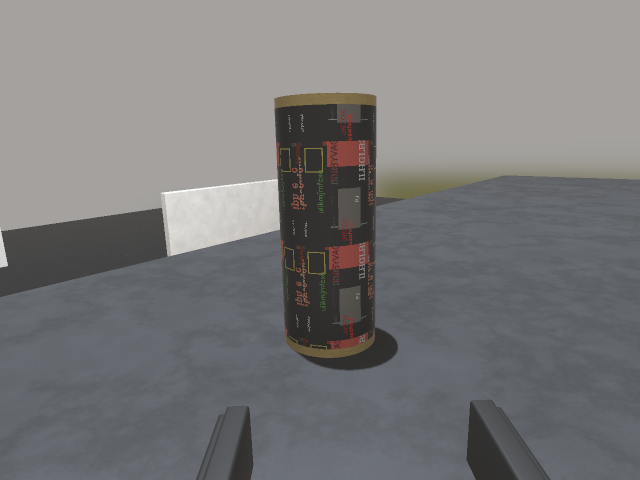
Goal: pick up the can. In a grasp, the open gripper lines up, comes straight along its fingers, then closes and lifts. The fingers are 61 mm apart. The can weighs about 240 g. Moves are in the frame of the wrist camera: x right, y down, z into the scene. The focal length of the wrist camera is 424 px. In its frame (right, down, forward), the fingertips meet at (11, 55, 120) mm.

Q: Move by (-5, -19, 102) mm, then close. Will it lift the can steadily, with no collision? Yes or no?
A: No

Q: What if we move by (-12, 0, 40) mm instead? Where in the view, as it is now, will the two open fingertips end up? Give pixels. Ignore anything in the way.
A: (236, 388) and (398, 384)

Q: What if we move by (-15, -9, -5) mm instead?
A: (193, 410) and (418, 404)

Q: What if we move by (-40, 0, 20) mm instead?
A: (140, 407) and (324, 403)

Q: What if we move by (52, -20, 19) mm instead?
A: (421, 347) and (608, 342)

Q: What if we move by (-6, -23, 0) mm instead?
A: (231, 354) and (447, 348)

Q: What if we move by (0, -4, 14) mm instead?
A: (259, 403) and (451, 399)

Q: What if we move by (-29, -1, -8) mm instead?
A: (138, 446) and (369, 440)

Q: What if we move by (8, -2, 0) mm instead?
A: (279, 429) and (495, 424)
